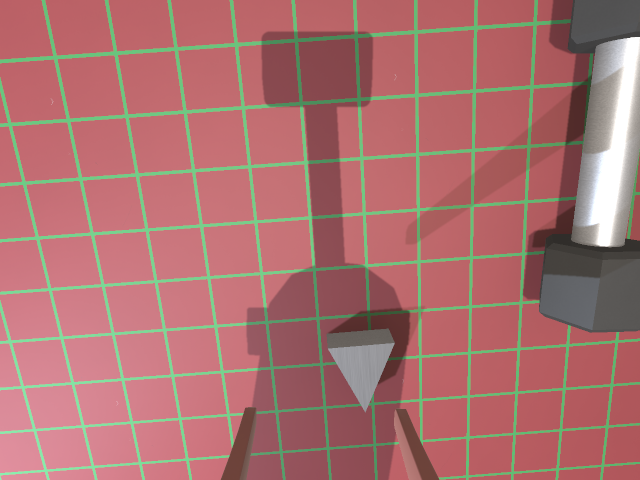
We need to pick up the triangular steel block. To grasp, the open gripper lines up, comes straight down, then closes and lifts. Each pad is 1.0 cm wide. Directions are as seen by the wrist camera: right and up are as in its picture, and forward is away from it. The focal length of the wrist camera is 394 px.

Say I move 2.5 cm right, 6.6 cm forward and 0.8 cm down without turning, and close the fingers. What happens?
It's held firmly, and lifts cleanly.

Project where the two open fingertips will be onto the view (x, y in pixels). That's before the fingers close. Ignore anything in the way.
(313, 381) and (414, 382)
